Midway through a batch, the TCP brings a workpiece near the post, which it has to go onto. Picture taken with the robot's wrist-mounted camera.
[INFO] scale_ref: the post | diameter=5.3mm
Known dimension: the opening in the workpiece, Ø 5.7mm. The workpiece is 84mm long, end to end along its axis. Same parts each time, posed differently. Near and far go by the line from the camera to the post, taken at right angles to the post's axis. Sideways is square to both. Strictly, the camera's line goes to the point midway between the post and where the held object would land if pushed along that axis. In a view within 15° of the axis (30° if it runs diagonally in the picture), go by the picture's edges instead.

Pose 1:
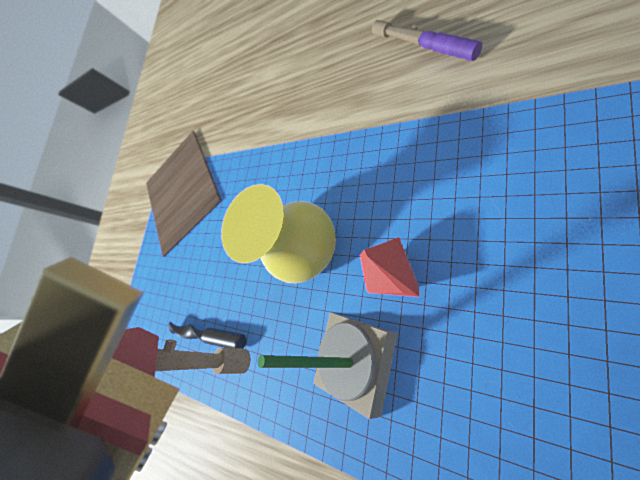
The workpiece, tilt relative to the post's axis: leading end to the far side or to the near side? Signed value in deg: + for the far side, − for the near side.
0
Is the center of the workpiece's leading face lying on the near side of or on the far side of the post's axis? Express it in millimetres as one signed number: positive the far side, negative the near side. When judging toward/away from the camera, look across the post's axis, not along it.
0
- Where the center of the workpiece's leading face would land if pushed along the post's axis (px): (260, 361)
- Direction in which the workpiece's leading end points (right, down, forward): [0.72, 0.28, 0.64]

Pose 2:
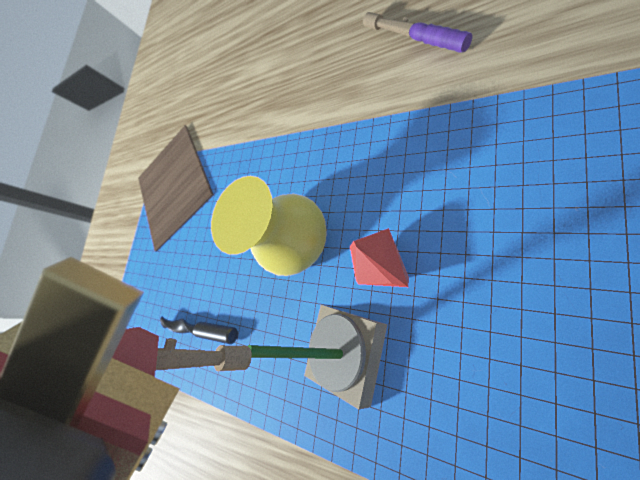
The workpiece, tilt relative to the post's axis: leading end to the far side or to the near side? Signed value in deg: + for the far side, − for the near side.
-1
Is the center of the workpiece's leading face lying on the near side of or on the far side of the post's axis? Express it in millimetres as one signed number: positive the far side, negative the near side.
-3
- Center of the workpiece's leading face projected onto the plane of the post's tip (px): (251, 357)
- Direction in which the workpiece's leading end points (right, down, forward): [0.72, 0.25, 0.65]

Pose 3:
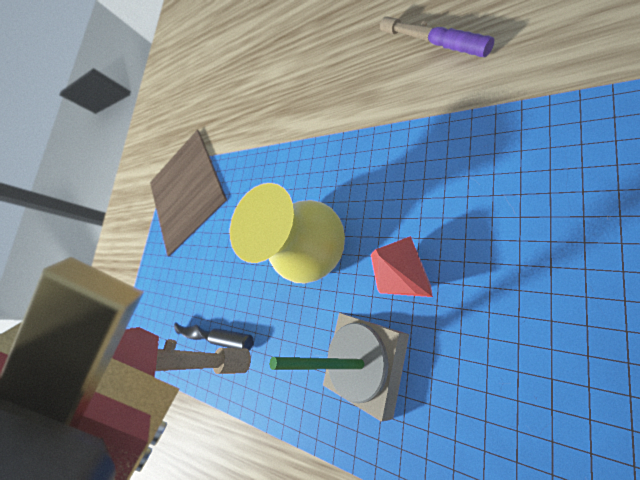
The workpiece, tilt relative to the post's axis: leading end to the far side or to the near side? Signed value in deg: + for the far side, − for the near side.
0
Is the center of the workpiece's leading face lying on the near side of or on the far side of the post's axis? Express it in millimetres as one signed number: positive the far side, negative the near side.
6
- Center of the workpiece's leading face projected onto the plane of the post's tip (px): (265, 361)
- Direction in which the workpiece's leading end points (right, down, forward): [0.72, 0.28, 0.64]

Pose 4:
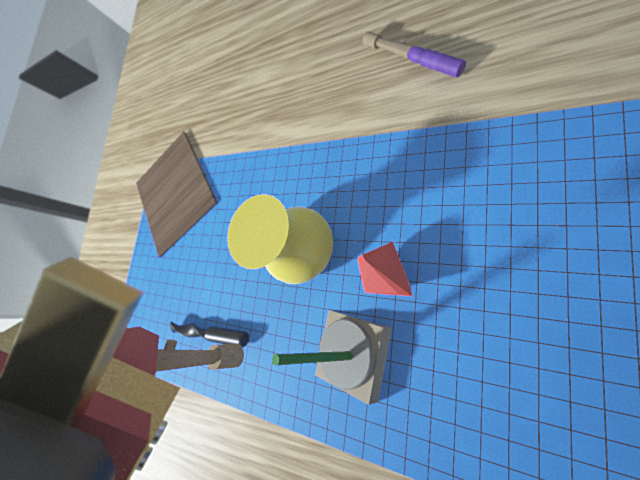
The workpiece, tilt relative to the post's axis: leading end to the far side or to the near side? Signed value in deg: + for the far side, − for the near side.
6
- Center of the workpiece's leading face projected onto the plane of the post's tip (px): (276, 354)
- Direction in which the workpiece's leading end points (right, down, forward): [0.59, 0.26, 0.76]

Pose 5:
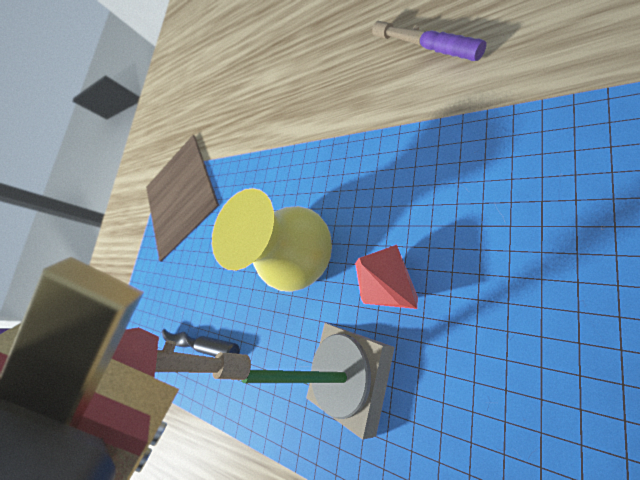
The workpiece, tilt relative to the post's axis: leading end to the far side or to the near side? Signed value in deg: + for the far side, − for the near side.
-1
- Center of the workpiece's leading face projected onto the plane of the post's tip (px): (245, 367)
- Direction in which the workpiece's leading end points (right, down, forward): [0.74, 0.32, 0.59]

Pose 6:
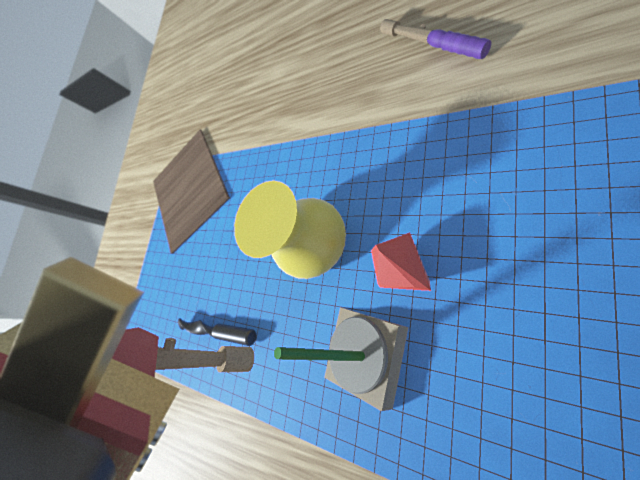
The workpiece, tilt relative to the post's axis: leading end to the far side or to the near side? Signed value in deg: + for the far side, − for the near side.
-5
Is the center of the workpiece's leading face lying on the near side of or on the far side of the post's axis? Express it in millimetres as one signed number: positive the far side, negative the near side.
0
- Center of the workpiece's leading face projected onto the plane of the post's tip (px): (277, 359)
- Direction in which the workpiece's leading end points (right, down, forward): [0.78, 0.24, 0.58]

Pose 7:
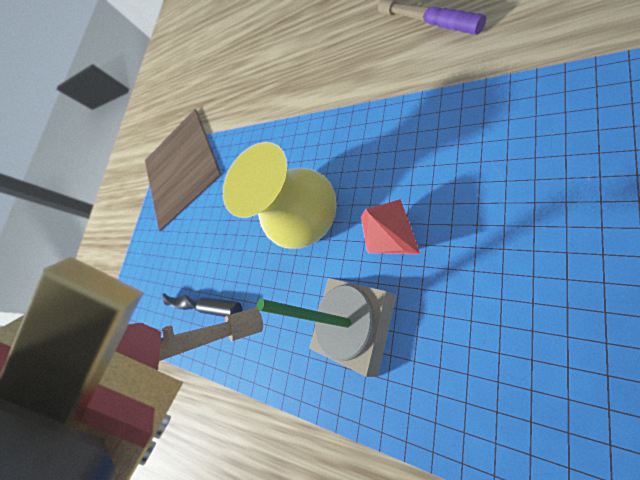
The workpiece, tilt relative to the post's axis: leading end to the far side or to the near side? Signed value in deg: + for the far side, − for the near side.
-18
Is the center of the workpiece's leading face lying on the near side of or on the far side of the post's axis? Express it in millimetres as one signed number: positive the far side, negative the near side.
-8
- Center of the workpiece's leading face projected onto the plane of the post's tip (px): (268, 321)
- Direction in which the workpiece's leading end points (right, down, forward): [0.87, -0.15, 0.48]

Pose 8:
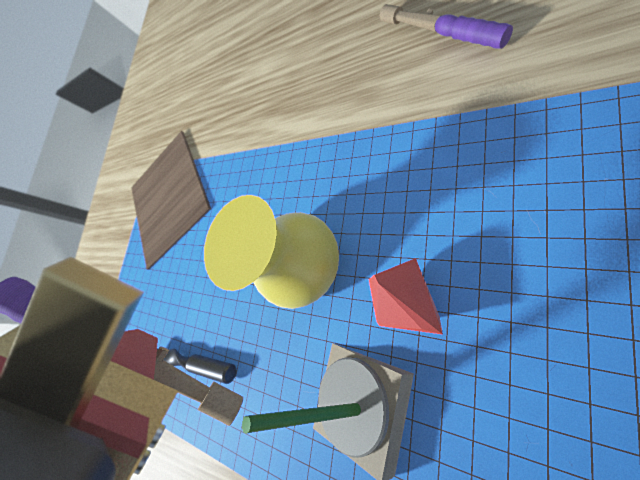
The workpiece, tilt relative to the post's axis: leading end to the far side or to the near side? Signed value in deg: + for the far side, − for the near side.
-20
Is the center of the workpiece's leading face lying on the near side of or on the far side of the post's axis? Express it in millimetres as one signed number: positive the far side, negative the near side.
2
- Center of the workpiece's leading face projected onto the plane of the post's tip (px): (243, 410)
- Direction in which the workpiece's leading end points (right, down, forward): [0.85, 0.52, 0.11]
